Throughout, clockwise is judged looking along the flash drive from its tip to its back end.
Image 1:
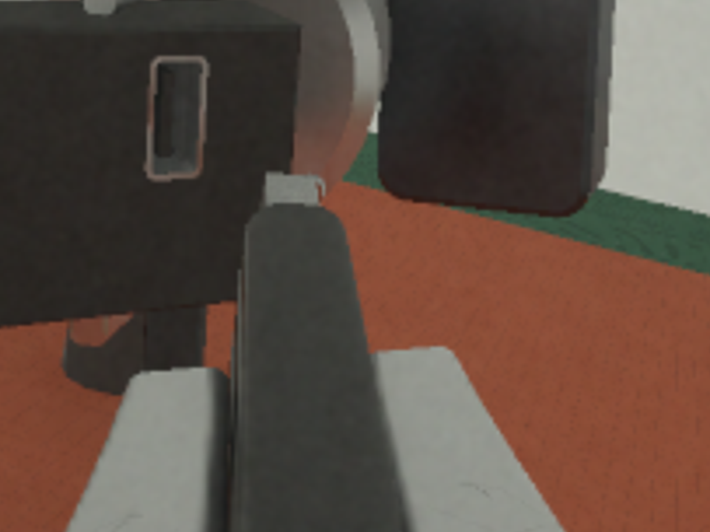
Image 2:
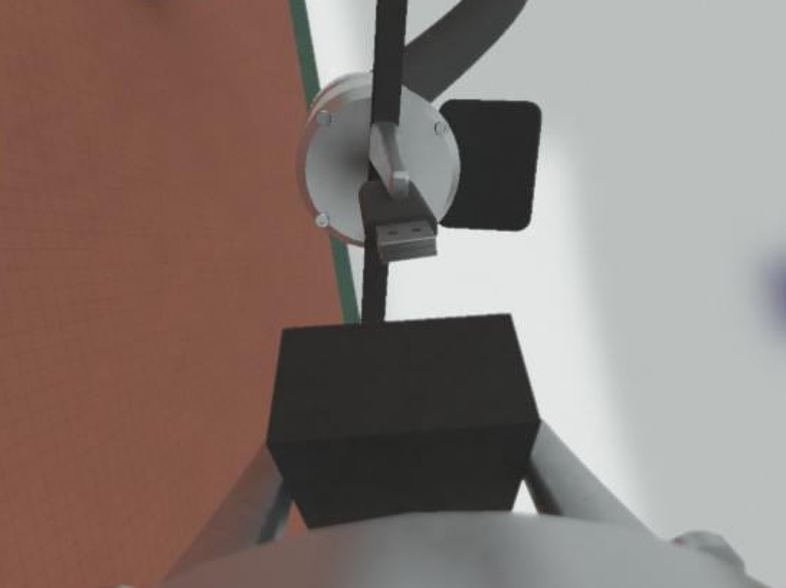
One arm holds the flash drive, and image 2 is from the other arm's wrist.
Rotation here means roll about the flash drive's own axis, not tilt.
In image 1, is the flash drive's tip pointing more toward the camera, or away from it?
Away
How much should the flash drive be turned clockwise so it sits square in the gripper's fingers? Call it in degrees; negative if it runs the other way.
10
